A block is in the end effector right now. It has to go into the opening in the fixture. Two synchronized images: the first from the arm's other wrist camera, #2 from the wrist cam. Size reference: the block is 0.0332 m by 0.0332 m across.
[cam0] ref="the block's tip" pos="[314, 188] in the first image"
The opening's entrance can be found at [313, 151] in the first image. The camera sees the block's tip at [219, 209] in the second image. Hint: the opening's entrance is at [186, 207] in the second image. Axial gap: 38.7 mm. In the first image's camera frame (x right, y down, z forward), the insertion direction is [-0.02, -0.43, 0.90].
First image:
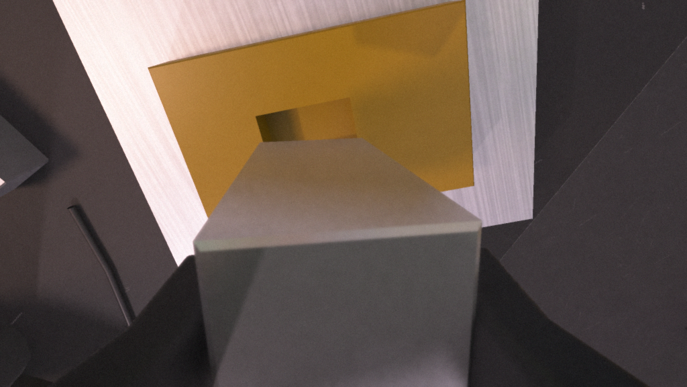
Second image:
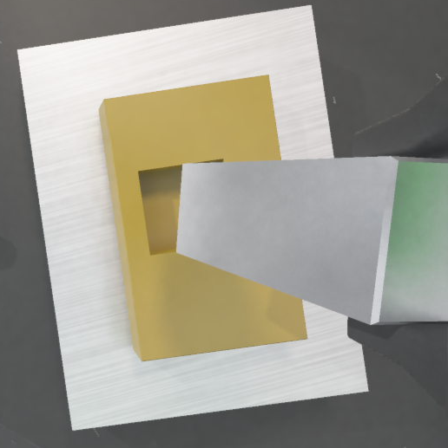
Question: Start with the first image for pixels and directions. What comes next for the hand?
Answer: Tilt the block's tail end 4 degrees left and 11 degrees away from the camera, pivoting on its tip. Roll it 10 degrees counterclockwise, as seen from its tail end. Then slide it straight in.
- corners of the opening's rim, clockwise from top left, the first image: [255, 116], [349, 97], [365, 184], [280, 200]
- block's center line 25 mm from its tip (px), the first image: [318, 211]
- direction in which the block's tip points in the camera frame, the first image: [-0.12, -0.26, 0.96]
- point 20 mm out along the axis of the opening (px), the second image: [201, 205]
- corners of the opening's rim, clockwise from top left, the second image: [137, 171], [223, 158], [235, 243], [150, 255]
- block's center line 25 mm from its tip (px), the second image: [261, 215]
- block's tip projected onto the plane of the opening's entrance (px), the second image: [187, 212]
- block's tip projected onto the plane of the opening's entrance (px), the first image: [318, 150]
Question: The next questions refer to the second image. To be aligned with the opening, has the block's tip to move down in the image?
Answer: no
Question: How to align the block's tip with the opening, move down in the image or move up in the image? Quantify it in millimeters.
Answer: 2.3 mm up
